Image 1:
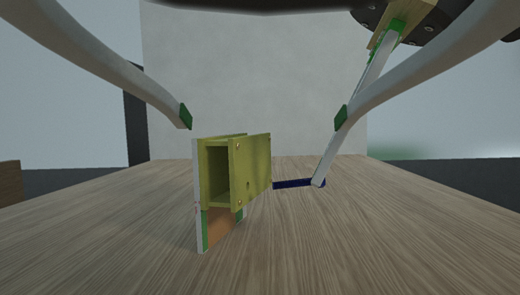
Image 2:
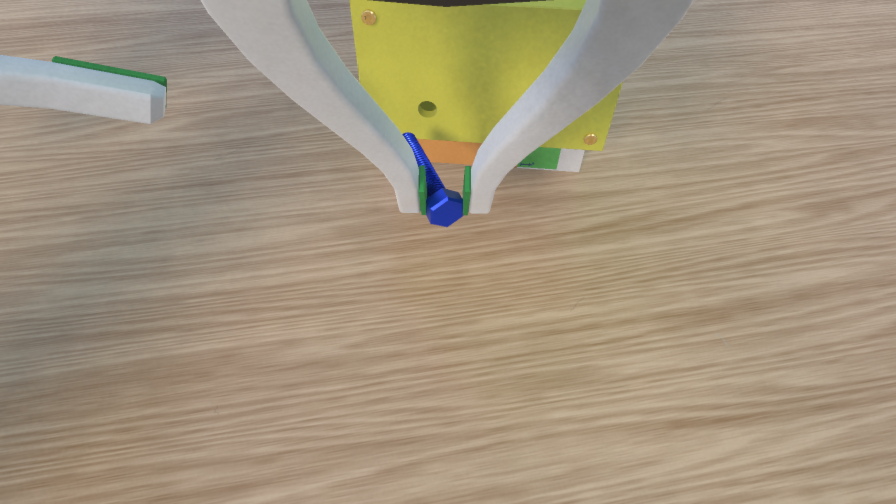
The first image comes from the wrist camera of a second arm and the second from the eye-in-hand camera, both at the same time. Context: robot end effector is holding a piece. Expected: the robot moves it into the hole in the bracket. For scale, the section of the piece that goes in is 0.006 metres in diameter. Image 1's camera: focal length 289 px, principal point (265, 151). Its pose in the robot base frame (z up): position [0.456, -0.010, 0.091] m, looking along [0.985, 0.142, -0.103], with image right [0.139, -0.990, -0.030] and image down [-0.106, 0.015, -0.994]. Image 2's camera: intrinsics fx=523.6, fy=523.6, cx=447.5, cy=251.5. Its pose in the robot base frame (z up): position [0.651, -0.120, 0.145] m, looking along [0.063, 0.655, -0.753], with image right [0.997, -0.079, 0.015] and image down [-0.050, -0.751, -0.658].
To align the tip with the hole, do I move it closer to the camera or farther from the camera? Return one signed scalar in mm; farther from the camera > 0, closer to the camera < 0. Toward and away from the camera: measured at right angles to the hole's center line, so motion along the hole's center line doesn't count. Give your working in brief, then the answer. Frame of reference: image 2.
Image 2: tip at (406, 140), hole at (427, 109)
Image 1: tip at (272, 186), hole at (247, 186)
Let g be the gap along the axis, d the offset away from image 2's camera, and s the offset to the right in image 2
s ≈ -4.5 mm
In image 2 it looks 10.3 mm out along the axis: 0.56 g + 0.83 d + 0.02 s = 10.3
In image 1 it looks 17.0 mm out along the axis: 0.93 g + 0.01 d + 0.36 s = 17.0
Solving: g = 20.0 mm, d = -1.0 mm
So: 1.0
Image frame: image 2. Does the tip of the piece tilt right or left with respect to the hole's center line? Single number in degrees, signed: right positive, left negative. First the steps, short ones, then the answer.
Tip at (406, 140)
30 mm back along its center line: (439, 198)
If it were straight, that would be at (391, 207)
The difference has a component of 45.3 px right
At about 3.69 px/mm, that's 45.3 / 3.69 = 12.3 mm
Its tail end leans asin(12.3 / 30) = 24° that way, so its tip points left
So: -24
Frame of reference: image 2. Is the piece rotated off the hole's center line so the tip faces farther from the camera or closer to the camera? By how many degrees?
farther, 9°
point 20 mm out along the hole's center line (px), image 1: (274, 187)
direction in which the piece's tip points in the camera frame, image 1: [-0.99, 0.10, -0.13]
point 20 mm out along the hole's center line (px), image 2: (420, 146)
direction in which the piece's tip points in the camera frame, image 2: [-0.35, -0.67, 0.65]
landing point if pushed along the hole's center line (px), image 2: (414, 103)
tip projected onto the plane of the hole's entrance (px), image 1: (245, 184)
